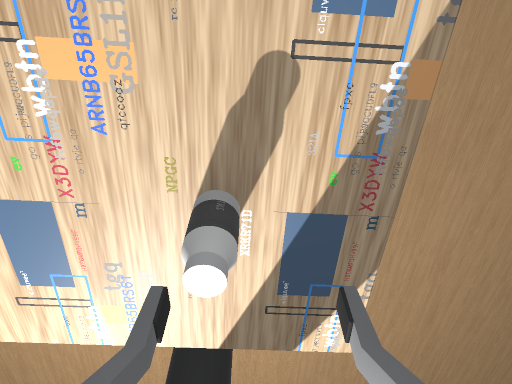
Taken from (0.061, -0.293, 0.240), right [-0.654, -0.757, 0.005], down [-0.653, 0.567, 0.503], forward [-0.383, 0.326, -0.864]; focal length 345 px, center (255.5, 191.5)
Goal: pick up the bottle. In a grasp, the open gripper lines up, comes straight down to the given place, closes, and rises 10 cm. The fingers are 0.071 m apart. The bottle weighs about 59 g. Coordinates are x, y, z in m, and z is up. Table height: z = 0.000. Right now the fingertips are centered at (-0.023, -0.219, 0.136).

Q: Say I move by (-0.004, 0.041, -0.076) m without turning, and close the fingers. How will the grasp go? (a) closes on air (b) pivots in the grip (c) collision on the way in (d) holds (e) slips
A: e

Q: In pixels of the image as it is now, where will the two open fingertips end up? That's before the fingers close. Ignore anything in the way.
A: (156, 239) and (264, 239)

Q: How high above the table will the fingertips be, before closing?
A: 0.060 m

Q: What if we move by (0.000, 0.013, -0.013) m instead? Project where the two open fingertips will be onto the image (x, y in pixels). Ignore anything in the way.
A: (156, 287) and (308, 287)

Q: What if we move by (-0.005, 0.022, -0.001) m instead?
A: (146, 323) and (303, 323)

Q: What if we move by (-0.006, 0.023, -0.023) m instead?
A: (158, 289) and (298, 289)

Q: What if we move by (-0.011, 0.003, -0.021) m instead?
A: (191, 277) and (336, 277)

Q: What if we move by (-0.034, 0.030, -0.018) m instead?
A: (186, 331) and (319, 331)

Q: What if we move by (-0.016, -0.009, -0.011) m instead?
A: (212, 287) and (367, 287)

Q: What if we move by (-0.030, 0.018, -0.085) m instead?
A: (211, 237) and (314, 237)

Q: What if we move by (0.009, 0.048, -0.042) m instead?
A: (115, 270) and (241, 270)
